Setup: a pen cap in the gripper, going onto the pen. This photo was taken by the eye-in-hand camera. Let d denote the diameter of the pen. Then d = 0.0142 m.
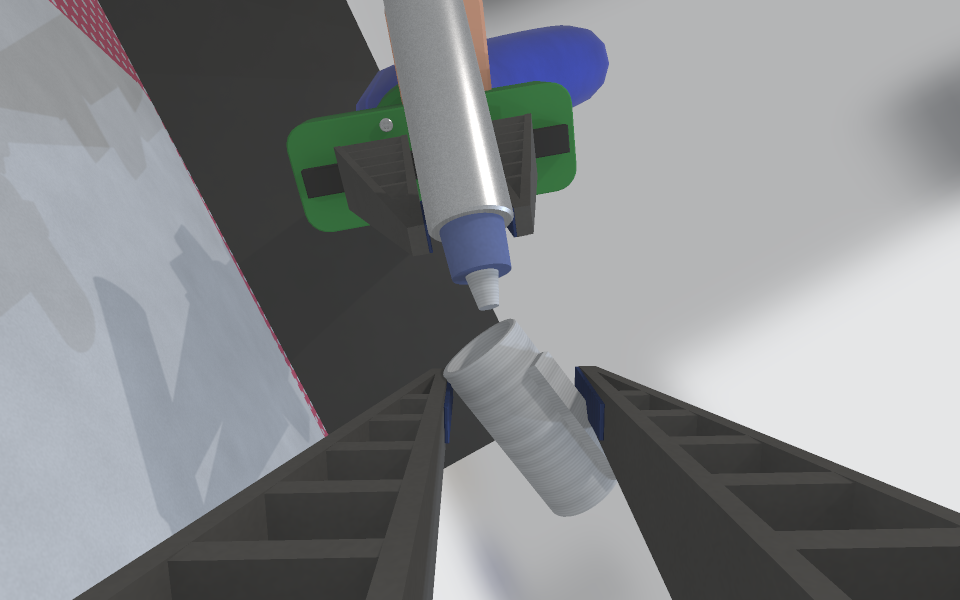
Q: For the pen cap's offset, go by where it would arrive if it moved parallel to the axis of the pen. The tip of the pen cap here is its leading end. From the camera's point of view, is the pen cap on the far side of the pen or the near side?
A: The near side
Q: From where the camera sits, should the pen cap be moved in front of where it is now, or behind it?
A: behind
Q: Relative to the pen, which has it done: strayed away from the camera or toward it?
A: toward
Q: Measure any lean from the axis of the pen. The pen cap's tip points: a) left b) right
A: a
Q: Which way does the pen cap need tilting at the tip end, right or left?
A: Right
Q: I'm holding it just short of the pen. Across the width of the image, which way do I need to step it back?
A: To the right.
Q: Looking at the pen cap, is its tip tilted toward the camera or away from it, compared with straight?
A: toward
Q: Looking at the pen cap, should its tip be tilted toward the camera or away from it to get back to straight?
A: away
